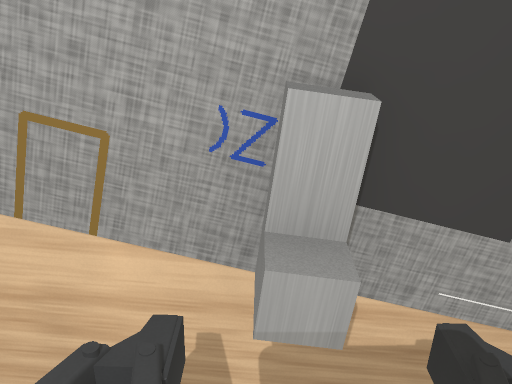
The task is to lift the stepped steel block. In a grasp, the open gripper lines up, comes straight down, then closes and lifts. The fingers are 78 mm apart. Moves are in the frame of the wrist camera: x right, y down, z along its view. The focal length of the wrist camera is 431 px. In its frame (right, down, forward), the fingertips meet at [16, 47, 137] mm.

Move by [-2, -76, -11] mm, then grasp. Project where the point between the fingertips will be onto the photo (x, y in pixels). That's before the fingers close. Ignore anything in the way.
[304, 94]

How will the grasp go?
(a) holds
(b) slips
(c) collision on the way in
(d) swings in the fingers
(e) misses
e
